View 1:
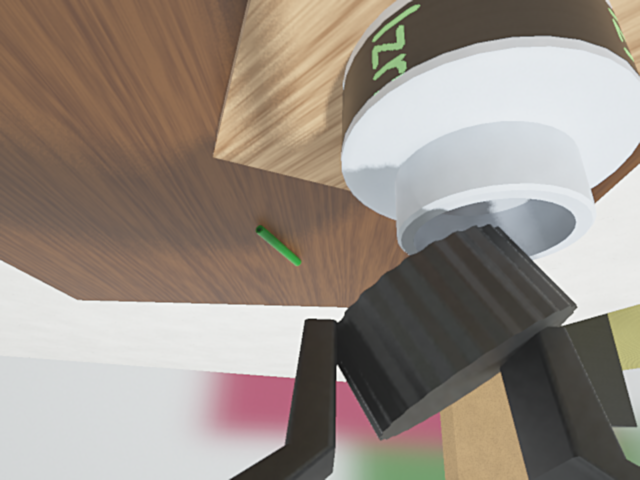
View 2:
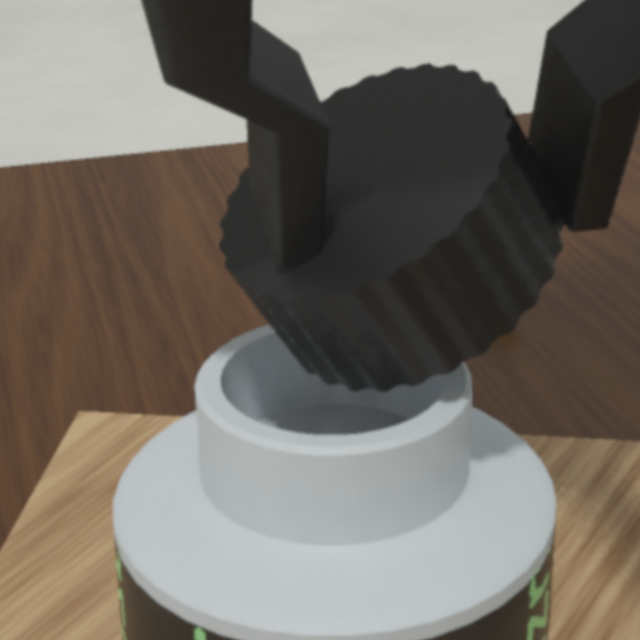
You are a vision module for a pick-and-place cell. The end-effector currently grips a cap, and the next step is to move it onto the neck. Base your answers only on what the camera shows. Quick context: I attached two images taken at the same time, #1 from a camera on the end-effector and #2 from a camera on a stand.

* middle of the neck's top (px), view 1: (490, 236)
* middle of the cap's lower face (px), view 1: (417, 298)
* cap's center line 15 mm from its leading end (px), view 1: (453, 345)
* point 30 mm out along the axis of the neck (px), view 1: (507, 353)
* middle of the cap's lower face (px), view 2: (420, 266)
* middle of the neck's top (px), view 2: (333, 375)
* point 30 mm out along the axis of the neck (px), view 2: (332, 215)
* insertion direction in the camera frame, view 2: [0.00, 0.93, 0.37]
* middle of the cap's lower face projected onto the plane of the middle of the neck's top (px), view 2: (419, 340)
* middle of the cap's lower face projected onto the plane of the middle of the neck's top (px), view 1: (414, 247)
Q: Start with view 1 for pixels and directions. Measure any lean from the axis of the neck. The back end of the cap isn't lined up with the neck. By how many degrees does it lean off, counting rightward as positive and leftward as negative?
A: +32°
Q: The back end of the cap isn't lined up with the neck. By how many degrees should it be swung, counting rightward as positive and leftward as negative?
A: -32°
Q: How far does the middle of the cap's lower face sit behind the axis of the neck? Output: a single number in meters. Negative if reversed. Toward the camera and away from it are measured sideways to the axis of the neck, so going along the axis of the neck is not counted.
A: 0.0024
